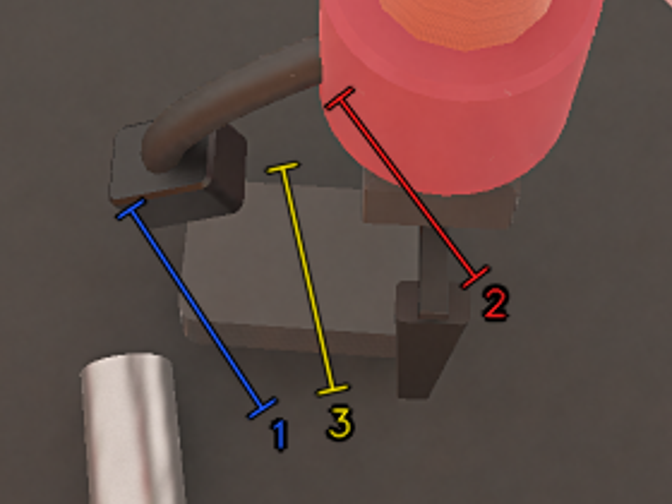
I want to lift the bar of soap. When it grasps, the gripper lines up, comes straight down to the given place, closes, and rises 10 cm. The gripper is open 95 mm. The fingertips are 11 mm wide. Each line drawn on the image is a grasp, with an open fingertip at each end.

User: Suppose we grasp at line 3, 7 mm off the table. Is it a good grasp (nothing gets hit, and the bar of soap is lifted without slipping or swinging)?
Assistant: Yes
